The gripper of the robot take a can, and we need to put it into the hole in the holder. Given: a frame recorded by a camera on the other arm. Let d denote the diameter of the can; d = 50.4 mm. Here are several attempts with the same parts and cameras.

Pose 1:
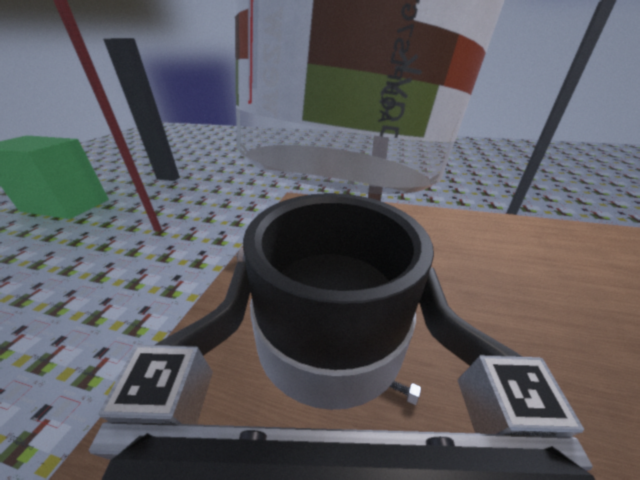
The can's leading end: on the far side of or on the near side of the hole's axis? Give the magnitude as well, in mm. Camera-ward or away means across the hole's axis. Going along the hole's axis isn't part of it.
Near side, 10.4 mm

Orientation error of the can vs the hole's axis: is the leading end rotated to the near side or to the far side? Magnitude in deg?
Near side, 7.3°

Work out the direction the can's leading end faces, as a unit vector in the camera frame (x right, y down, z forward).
[-0.13, 0.87, 0.47]

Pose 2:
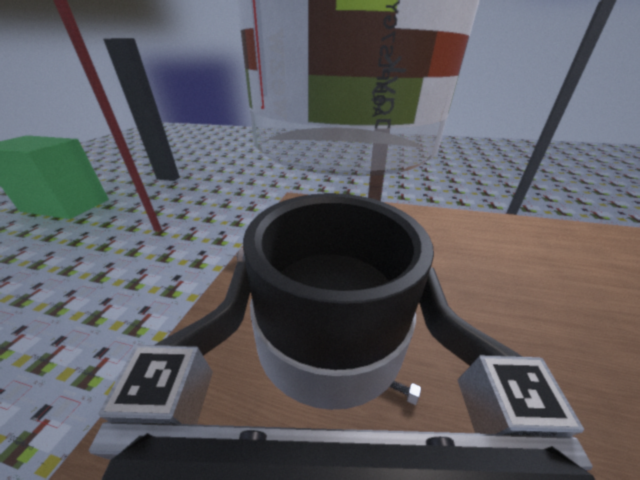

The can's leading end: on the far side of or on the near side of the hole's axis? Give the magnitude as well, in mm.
0.0 mm

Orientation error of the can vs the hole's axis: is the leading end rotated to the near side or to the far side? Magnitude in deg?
0.0°

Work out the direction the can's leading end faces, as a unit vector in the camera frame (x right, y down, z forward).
[-0.02, 0.82, 0.57]

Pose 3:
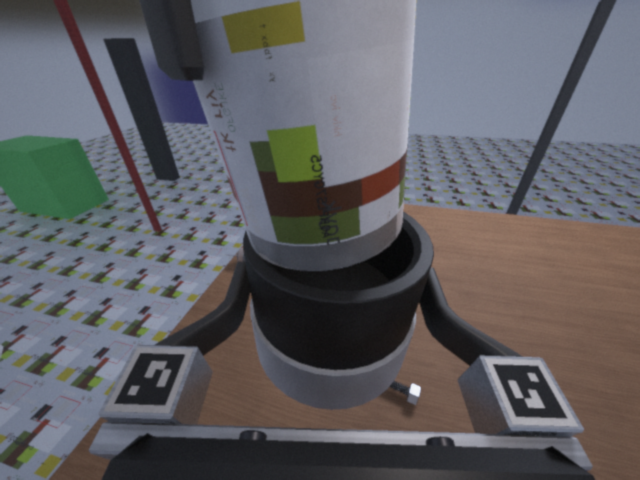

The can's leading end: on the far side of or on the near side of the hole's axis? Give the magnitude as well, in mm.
Near side, 1.1 mm

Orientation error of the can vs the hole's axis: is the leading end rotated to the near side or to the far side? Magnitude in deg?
Far side, 1.9°

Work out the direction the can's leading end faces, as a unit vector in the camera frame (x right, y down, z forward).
[0.13, 0.80, 0.59]

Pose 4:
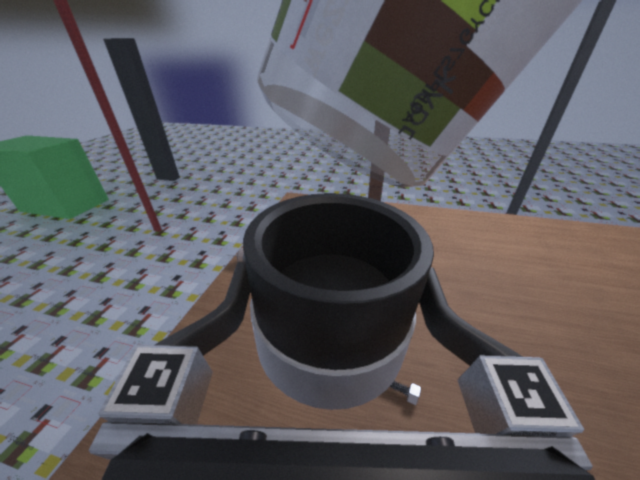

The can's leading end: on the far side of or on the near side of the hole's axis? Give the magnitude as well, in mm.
Near side, 2.7 mm

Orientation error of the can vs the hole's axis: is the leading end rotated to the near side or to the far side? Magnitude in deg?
Far side, 1.2°

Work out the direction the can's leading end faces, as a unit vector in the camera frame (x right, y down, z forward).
[-0.47, 0.69, 0.55]

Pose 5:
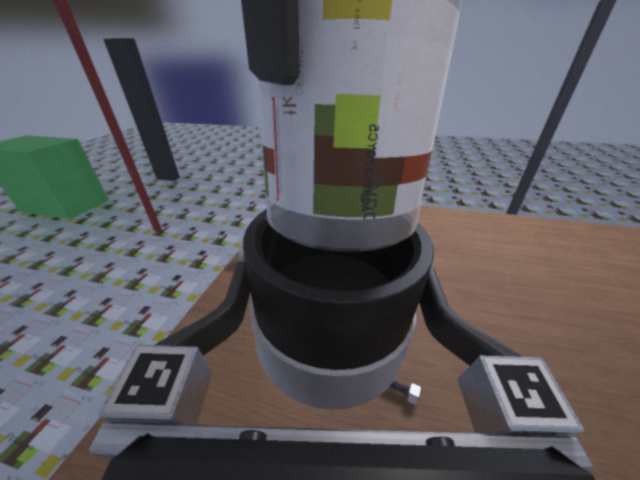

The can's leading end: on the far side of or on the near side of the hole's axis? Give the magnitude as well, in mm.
Far side, 2.6 mm

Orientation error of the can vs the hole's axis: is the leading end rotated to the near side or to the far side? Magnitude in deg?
Near side, 8.6°

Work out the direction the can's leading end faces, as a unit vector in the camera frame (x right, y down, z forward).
[-0.03, 0.90, 0.44]

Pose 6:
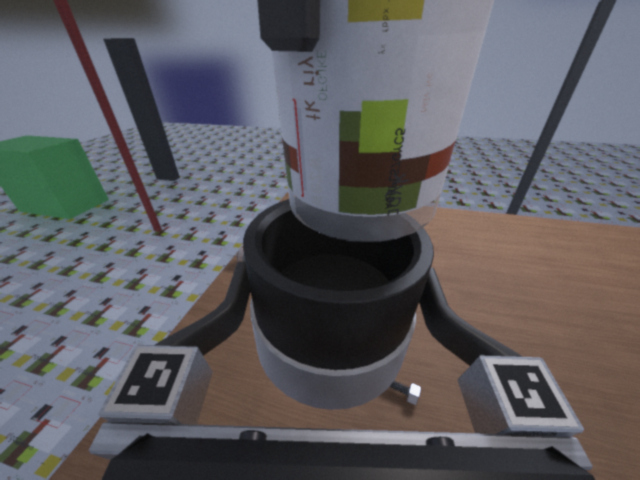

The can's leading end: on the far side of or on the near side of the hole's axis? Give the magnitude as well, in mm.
Far side, 9.1 mm

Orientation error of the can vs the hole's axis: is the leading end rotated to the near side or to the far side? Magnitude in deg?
Far side, 3.9°

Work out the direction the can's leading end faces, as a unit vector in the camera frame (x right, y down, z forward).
[0.04, 0.78, 0.62]

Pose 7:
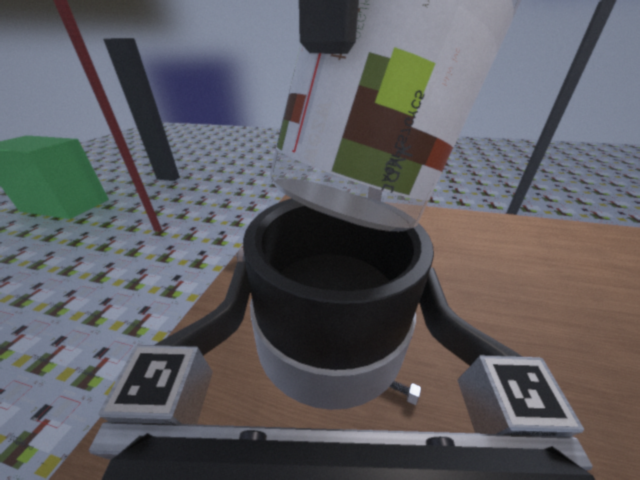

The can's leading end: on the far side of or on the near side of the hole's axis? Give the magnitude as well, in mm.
Far side, 2.9 mm

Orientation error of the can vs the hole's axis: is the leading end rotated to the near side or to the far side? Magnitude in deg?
Near side, 15.0°

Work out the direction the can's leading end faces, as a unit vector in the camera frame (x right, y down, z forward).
[-0.30, 0.89, 0.35]

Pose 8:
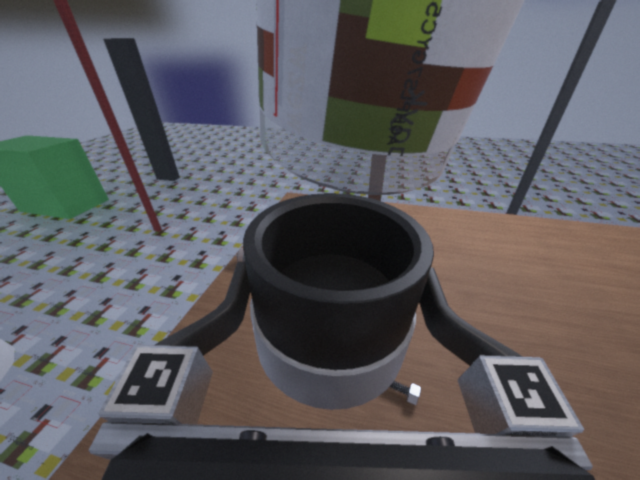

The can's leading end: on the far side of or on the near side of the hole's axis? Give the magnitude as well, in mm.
Near side, 1.4 mm

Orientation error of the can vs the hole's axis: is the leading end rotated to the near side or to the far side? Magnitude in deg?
Far side, 6.7°

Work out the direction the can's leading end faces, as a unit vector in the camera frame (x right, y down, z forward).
[-0.12, 0.73, 0.67]
